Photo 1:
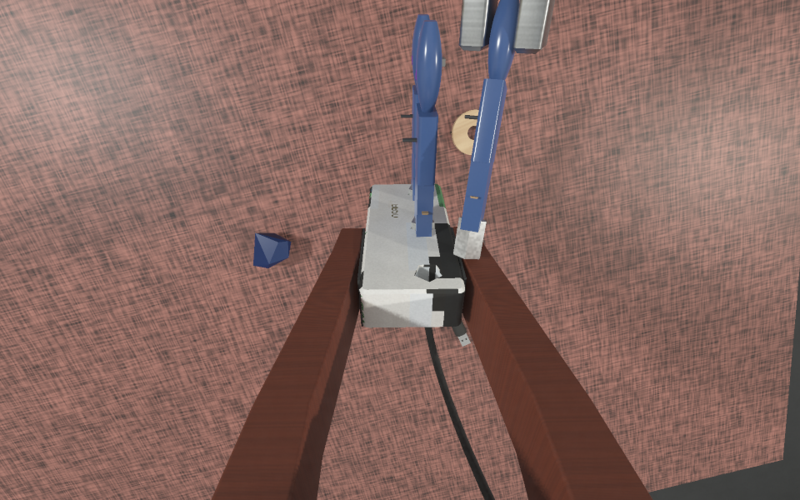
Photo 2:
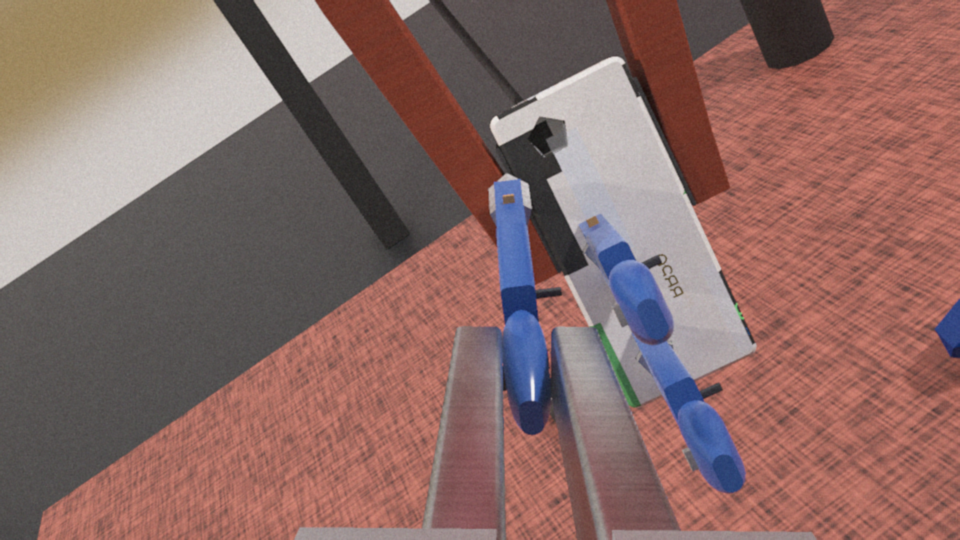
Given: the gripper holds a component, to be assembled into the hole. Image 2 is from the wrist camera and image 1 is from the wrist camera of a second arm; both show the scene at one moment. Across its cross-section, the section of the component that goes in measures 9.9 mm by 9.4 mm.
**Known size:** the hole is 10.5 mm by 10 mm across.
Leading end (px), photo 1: (466, 255)
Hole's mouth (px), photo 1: (428, 272)
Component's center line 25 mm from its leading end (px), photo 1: (478, 189)
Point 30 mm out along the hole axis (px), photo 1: (432, 198)
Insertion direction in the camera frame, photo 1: [0.01, 0.82, 0.57]
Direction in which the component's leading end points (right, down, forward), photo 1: [-0.11, 0.96, 0.27]
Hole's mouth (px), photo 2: (549, 136)
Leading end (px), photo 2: (508, 191)
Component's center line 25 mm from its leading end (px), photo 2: (513, 239)
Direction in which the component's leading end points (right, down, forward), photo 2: [-0.02, -0.51, 0.86]
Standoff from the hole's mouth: 1.5 mm
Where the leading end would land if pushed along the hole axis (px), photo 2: (508, 190)
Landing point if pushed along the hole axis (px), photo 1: (466, 259)

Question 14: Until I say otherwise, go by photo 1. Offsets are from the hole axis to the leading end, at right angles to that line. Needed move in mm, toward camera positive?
10.2 mm

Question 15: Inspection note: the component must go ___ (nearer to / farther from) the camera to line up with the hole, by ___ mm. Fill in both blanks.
Nearer to, 10.2 mm

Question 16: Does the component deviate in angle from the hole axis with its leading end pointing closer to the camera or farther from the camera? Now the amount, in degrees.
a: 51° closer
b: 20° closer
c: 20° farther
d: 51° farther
b

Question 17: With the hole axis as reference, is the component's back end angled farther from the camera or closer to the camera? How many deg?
20° farther

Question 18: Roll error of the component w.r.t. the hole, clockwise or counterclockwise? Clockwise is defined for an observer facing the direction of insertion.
Clockwise

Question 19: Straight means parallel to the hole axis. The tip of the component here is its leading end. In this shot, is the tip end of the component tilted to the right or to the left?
It's tilted to the left.

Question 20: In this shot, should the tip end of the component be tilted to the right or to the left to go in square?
It should be tilted to the right.

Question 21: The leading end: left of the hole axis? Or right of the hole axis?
Right

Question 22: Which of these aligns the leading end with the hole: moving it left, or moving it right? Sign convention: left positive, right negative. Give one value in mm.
13.4

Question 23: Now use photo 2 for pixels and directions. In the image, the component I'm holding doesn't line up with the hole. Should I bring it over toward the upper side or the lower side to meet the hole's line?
upper

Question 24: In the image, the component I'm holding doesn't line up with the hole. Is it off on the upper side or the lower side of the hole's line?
lower
